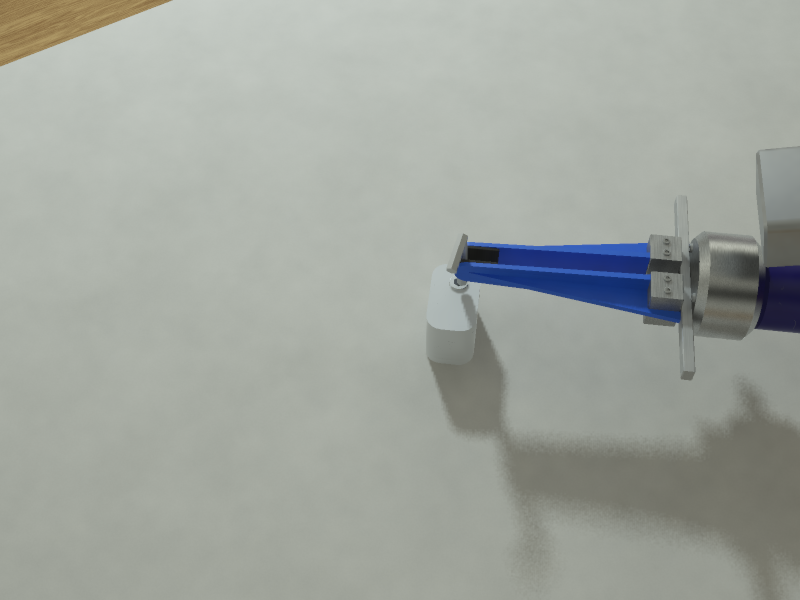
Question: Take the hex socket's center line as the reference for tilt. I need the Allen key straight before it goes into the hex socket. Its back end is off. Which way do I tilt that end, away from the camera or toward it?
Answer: Away from the camera.
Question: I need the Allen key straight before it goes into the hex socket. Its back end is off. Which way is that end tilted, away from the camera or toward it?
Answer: Toward the camera.
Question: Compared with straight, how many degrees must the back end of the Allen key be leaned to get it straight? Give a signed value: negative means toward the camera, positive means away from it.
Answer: +13°
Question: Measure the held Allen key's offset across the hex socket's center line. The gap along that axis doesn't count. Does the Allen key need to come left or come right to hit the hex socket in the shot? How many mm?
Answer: Left, 2.0 mm
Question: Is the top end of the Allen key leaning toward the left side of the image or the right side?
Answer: Left side
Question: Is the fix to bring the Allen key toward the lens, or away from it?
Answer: Away from the lens, 2.3 mm.
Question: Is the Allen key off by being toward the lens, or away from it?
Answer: Toward the lens, 2.3 mm.
